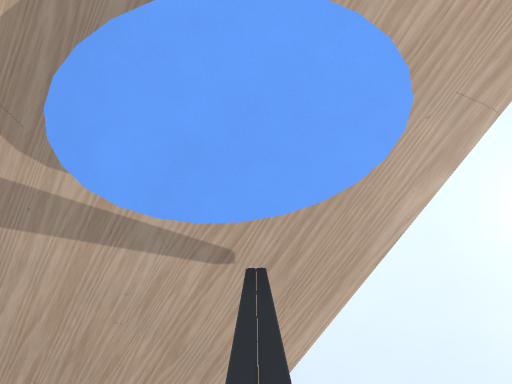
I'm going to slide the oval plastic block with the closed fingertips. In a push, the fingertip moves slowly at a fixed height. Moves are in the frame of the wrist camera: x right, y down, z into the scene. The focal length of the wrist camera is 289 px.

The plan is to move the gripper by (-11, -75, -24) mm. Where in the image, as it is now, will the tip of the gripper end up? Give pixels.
(230, 118)

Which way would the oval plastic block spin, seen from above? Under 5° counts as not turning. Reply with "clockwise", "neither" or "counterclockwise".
neither

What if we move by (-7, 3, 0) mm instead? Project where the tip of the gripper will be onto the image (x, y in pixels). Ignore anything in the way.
(242, 280)

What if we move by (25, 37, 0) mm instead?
(304, 344)
